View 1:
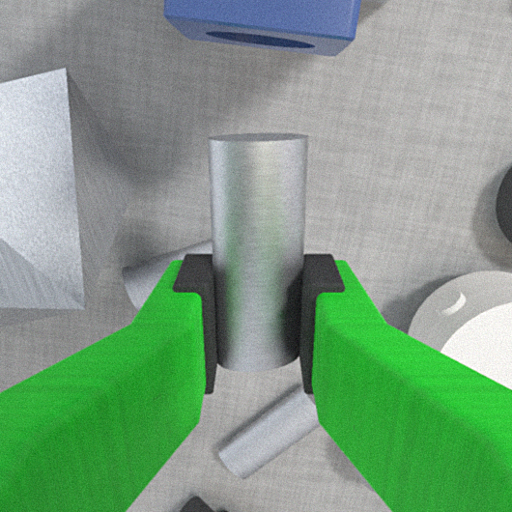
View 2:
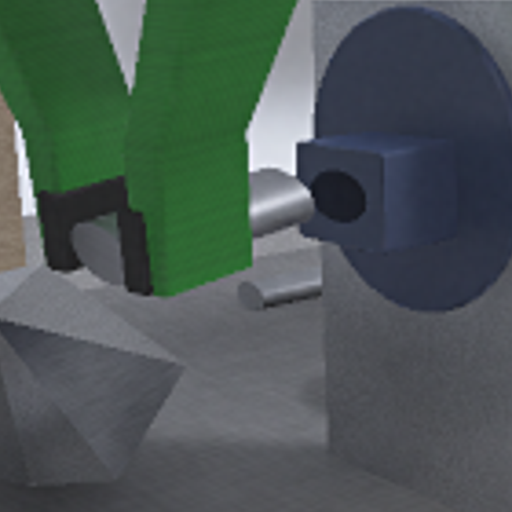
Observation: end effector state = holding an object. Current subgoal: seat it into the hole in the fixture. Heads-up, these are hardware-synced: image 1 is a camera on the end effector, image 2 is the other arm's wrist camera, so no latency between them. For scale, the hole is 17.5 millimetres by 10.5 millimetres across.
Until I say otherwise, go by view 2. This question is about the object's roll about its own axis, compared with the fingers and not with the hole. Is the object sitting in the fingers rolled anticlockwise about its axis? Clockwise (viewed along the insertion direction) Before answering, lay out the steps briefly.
Across its tip, its midline runs from [281, 218] to [285, 171]
Square in the fingers, that would run from [285, 219] to [280, 170]
So it's rolled about 13° clockwise
=> no

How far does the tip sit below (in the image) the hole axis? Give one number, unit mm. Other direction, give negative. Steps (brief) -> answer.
Tip at [283, 195], hole at [337, 196]
Gap along the axis ≈ 14.6 mm
Pushed straight in, it lands at [342, 184]
Its miss has a component of 10.7 px toward the top of the picture
Scale that way ≈ 5.07 px/mm
Offset = 10.7 / 5.07 = 2.1 mm
=> -2.1

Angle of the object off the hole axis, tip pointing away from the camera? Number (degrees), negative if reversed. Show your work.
Tip at [283, 195]
30 mm back along its center line: [159, 235]
If it were straight, that would be at [147, 218]
The difference has a component of 7.7 px nearer to the camera
At about 2.92 px/mm, that's 7.7 / 2.92 = 2.6 mm
Its back end leans asin(2.6 / 30) = 5° that way, so its tip points further from the camera
=> 5

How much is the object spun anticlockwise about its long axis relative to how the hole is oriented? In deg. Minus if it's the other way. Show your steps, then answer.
Across its tip, its midline runs from [281, 218] to [285, 171]
Matched to the hole, that would run from [285, 219] to [280, 170]
So it's rolled about 15° clockwise
=> -15

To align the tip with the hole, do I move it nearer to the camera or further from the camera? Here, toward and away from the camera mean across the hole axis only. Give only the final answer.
further

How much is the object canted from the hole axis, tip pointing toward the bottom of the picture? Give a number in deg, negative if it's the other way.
-6

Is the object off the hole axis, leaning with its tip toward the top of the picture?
yes

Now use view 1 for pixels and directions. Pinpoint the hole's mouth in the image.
[260, 40]

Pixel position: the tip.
[258, 137]

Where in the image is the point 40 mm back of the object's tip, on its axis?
[258, 345]

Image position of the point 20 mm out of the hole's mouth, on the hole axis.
[247, 167]

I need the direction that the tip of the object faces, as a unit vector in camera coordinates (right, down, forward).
[0.00, -0.92, -0.40]

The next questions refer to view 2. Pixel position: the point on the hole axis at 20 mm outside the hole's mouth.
[256, 211]

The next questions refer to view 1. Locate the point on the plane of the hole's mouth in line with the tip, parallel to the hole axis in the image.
[269, 38]
